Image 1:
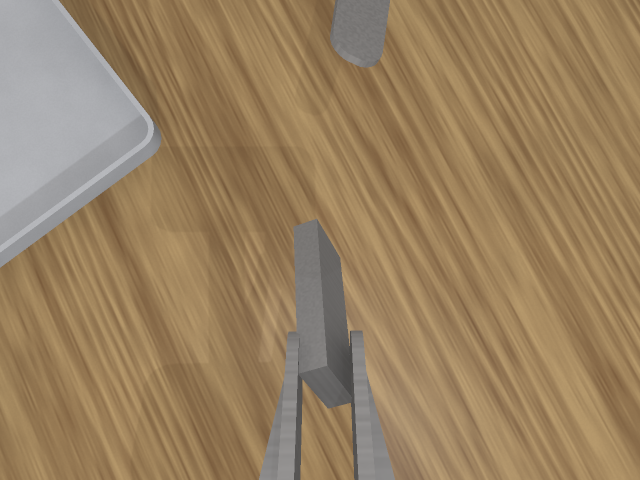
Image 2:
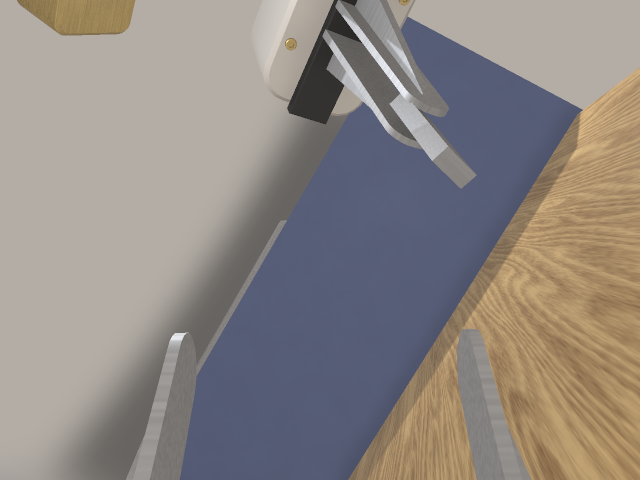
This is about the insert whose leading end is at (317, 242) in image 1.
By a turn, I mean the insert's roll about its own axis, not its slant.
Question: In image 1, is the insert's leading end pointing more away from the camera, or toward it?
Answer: away

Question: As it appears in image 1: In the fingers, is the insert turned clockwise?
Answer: no

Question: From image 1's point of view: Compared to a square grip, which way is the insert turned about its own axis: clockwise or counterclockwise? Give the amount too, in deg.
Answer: 22° counterclockwise

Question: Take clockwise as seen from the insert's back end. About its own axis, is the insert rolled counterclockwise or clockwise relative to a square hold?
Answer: counterclockwise
